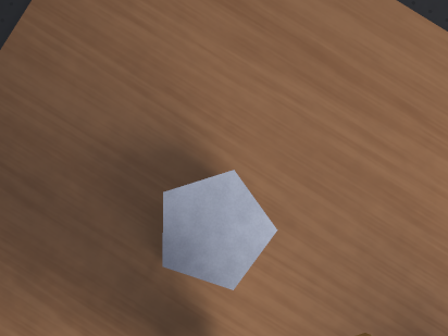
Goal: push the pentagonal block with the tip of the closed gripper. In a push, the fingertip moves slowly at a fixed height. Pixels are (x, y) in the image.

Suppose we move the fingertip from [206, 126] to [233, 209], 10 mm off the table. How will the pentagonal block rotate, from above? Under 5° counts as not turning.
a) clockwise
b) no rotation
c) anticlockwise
a
